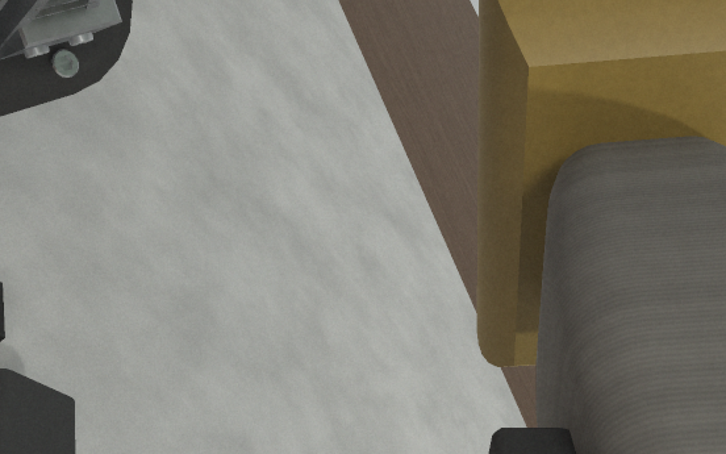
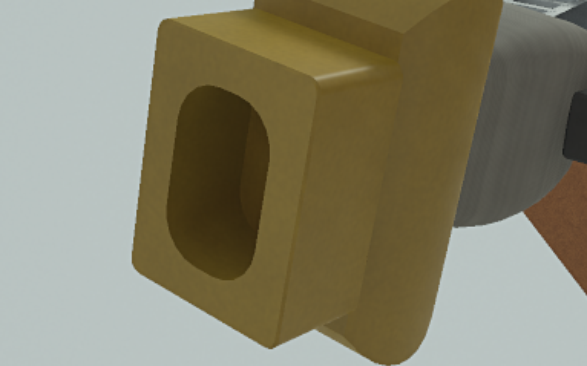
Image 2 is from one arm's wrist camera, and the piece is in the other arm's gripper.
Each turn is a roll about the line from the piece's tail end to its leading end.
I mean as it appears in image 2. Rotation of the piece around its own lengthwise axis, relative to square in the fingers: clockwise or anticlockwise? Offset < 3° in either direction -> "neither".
Clockwise
